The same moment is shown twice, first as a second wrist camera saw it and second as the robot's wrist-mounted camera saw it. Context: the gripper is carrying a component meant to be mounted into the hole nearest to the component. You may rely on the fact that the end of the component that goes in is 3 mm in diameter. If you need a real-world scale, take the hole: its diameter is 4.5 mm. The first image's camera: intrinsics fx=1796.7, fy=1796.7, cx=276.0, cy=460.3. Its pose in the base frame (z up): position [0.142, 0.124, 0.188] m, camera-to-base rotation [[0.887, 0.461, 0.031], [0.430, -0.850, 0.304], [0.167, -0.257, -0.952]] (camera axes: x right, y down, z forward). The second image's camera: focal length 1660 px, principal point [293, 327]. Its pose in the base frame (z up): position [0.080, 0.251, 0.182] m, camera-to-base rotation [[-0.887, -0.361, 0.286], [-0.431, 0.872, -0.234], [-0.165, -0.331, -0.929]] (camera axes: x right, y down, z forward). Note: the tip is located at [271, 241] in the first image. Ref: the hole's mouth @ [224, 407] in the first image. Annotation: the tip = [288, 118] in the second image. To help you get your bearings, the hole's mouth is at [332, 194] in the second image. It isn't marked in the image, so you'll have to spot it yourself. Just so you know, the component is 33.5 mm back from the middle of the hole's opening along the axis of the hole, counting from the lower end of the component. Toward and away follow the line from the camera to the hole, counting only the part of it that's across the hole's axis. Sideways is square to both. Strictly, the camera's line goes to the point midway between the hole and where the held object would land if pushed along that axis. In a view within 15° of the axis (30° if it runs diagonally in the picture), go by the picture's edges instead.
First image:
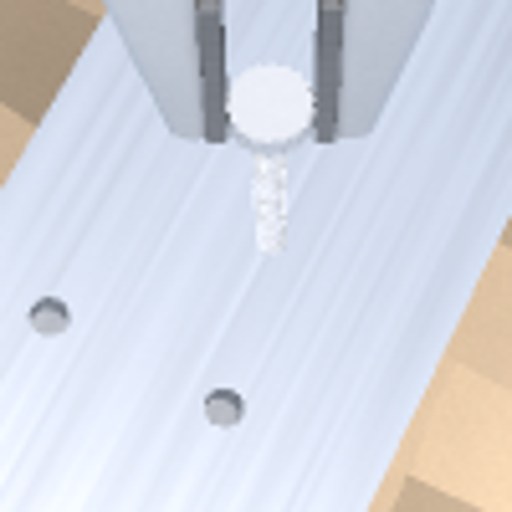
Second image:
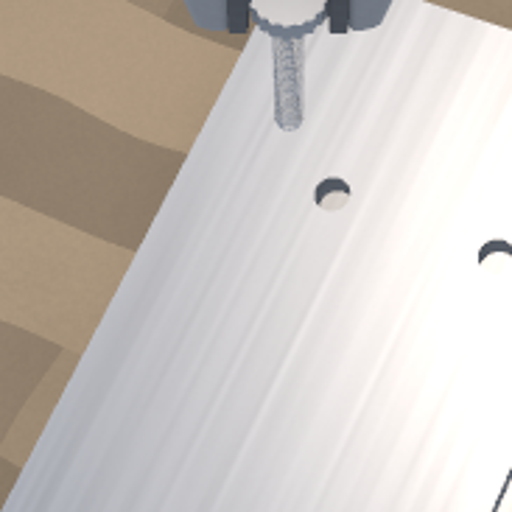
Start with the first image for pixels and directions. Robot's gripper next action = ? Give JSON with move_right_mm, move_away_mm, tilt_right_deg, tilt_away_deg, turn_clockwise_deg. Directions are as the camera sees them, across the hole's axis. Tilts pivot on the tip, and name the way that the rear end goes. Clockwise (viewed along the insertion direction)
{"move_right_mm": 2.8, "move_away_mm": -5.8, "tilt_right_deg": 10, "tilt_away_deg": 2, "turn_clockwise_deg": 0}
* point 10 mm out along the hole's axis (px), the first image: [237, 380]
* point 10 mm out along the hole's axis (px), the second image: [319, 159]
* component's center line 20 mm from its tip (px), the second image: [288, 26]
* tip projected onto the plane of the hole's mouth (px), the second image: [335, 242]
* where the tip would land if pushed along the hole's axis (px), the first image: [222, 352]
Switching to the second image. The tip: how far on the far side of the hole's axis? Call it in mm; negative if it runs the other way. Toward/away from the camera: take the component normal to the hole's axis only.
-6.2
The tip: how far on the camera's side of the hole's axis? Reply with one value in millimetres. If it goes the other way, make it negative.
6.2
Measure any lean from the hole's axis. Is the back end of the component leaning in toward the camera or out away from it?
toward
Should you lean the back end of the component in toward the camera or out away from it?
away
